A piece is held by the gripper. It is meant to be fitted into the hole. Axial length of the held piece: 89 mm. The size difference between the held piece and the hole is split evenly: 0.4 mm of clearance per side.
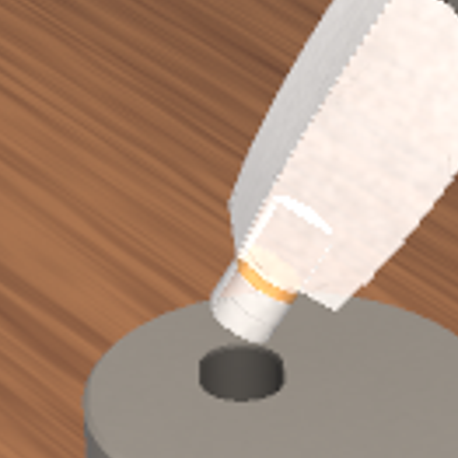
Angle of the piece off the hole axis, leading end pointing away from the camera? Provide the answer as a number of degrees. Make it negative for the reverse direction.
-7

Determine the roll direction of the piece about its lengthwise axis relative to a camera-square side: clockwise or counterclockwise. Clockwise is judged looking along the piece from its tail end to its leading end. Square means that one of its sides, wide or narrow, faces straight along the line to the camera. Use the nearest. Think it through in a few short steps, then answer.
Across its leading end, its midline runs from [209, 304] to [265, 334]
Square to the camera, that would run from [210, 301] to [265, 337]
So it's rolled about 16° counterclockwise
=> Counterclockwise

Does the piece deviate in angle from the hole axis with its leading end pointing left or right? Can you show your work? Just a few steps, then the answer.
Leading end at [238, 319]
20 mm back along its center line: [397, 75]
If it were straight, that would be at [234, 42]
The difference has a component of 165.0 px right
At about 15.62 px/mm, that's 165.0 / 15.62 = 10.6 mm
Its tail end leans asin(10.6 / 20) = 32° that way, so its leading end points left
=> Left

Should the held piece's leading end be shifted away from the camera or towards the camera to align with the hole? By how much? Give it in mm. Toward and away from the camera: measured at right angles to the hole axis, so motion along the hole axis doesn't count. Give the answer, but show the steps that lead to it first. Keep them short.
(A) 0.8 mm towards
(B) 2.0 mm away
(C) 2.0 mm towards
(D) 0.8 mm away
Leading end at [238, 319], hole at [241, 371]
Gap along the axis ≈ 3.0 mm
Pushed straight in, it lands at [238, 357]
Its miss has a component of 14.8 px away from the camera
Scale that way ≈ 7.36 px/mm
Offset = 14.8 / 7.36 = 2.0 mm
=> C

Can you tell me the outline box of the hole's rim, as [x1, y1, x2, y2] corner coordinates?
[202, 345, 281, 399]
